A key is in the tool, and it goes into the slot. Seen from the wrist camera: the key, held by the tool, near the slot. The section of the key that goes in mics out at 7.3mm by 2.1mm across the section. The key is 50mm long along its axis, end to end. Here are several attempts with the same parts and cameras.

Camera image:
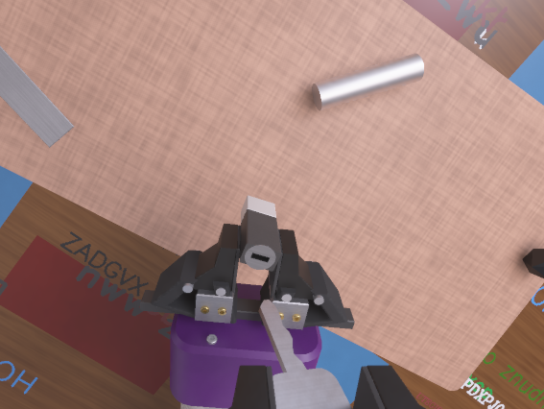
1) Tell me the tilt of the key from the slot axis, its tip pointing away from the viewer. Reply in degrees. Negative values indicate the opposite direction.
-8

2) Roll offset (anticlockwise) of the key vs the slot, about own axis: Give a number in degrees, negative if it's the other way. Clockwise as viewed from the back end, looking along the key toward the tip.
3
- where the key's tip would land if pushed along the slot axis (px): (263, 258)
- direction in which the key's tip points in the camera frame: [-0.29, -0.53, 0.80]

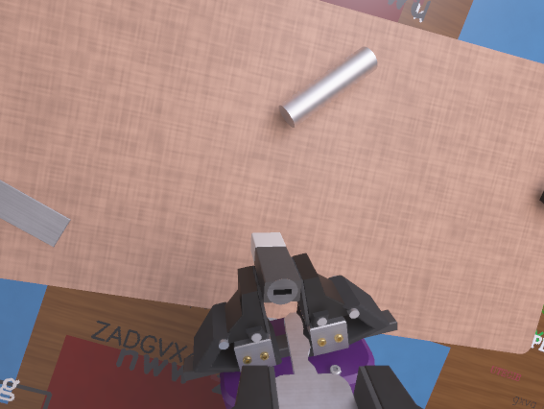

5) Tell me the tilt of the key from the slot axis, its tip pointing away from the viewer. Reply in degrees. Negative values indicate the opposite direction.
2

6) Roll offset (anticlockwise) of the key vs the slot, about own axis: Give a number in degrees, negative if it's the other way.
2
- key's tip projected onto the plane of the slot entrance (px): (282, 286)
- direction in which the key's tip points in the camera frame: [-0.03, -0.36, 0.93]

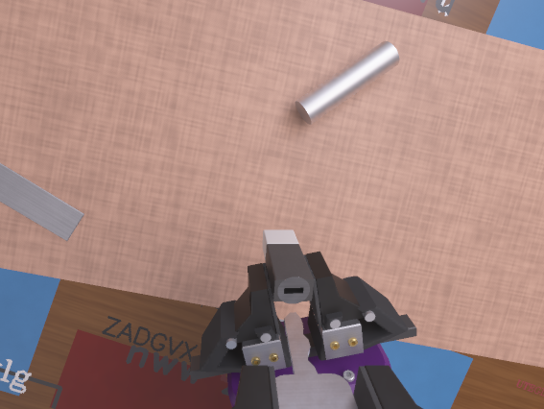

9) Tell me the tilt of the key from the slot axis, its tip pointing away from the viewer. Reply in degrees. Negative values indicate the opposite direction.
1

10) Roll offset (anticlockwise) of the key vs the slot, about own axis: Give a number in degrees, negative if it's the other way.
2
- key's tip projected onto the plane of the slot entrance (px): (287, 294)
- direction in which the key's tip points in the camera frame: [-0.03, -0.36, 0.93]

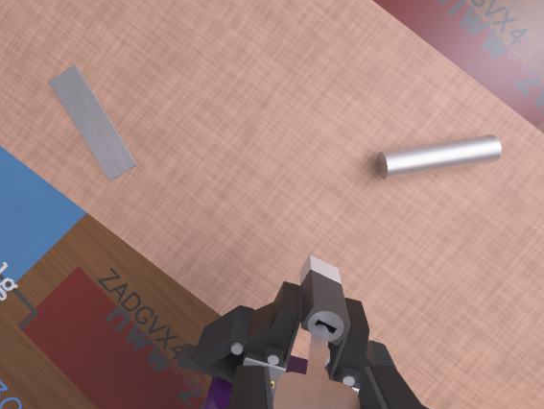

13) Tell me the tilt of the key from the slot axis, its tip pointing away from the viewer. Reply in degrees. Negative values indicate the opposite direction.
4

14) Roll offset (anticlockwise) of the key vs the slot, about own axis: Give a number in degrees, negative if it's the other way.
23
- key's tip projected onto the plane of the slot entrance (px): (321, 326)
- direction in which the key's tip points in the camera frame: [0.25, -0.23, 0.94]

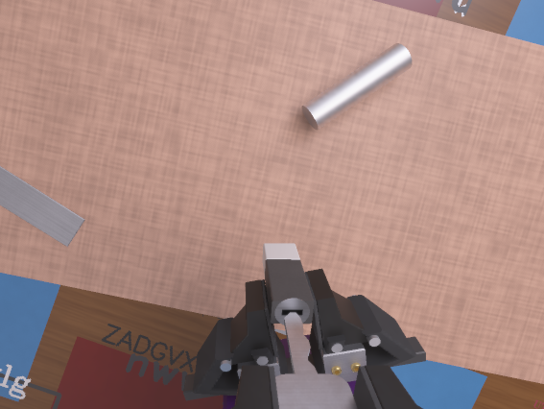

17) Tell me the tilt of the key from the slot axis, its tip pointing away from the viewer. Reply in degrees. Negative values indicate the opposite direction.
0

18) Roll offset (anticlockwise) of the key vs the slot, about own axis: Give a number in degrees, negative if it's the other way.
0
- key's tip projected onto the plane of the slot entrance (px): (292, 312)
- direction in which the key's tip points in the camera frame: [-0.03, -0.36, 0.93]

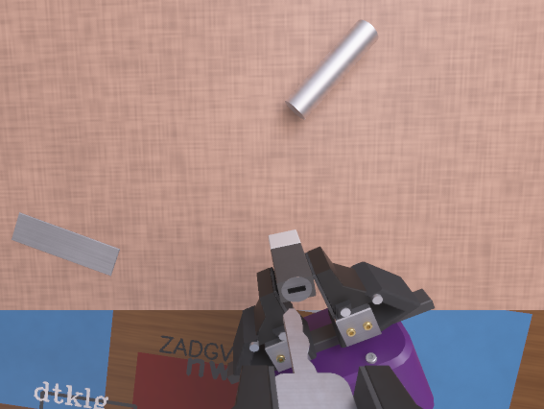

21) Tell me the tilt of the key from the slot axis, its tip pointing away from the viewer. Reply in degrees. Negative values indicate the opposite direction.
-3

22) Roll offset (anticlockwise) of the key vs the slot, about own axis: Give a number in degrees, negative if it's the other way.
-14
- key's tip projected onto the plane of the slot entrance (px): (284, 279)
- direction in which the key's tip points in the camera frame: [-0.04, -0.41, 0.91]

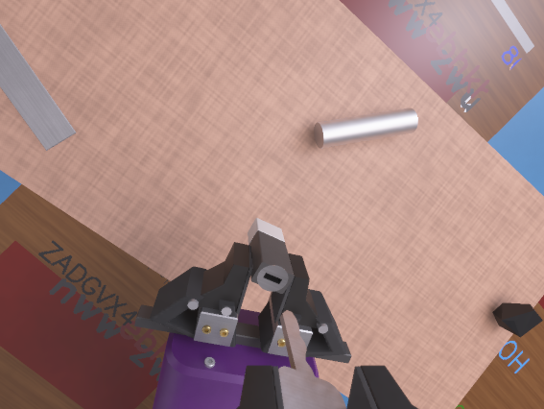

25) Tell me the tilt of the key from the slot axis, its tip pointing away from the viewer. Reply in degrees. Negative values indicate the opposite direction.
-2

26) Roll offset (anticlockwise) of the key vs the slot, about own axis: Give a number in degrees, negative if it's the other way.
-2
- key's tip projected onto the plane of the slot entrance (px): (281, 281)
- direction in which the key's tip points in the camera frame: [-0.07, -0.38, 0.92]
